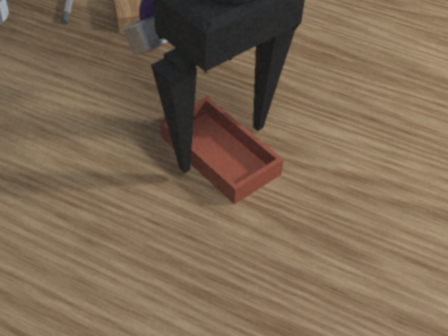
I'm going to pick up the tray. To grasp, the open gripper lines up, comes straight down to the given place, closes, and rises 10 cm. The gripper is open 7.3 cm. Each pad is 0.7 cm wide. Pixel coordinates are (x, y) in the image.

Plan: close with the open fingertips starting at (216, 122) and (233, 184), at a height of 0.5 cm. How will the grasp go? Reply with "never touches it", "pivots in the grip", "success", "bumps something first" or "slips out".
bumps something first
